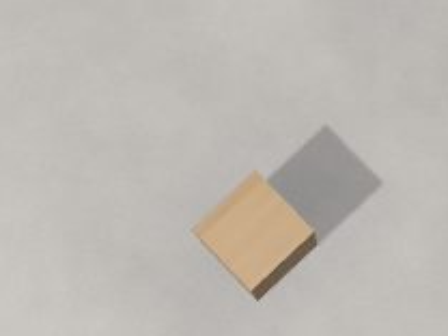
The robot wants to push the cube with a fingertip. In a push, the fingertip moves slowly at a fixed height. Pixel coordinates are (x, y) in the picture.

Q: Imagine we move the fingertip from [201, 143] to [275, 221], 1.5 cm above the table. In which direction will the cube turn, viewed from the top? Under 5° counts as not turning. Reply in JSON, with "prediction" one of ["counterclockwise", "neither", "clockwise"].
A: {"prediction": "clockwise"}
